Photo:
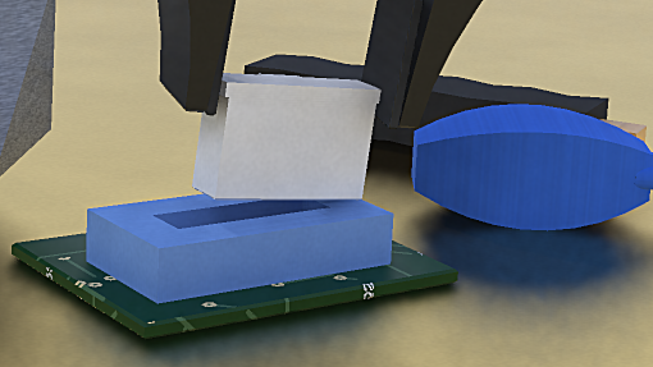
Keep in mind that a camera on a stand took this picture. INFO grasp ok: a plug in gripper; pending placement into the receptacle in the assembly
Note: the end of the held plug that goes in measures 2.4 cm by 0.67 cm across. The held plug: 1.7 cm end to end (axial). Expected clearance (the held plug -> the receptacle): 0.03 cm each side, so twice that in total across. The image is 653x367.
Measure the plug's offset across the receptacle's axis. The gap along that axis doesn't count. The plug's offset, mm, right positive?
5 mm
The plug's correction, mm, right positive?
-5 mm
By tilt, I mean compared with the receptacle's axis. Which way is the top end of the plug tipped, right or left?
It's tipped right.
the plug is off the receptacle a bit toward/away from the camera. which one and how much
away, 1 mm
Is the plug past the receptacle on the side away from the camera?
Yes
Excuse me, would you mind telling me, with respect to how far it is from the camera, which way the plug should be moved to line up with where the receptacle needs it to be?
Nearer the camera
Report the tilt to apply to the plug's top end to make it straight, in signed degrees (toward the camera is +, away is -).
+3.4°
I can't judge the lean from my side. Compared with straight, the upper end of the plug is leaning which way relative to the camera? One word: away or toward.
away
